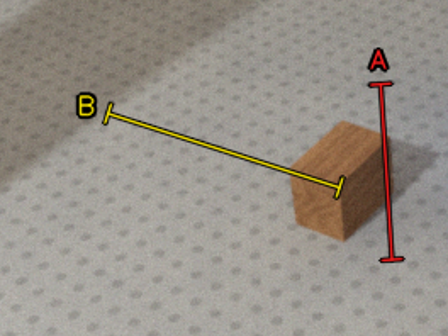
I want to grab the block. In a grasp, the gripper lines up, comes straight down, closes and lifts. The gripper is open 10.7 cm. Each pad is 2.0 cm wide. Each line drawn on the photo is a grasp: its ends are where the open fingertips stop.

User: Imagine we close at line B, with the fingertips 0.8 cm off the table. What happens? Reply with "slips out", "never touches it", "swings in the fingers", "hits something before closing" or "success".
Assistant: hits something before closing
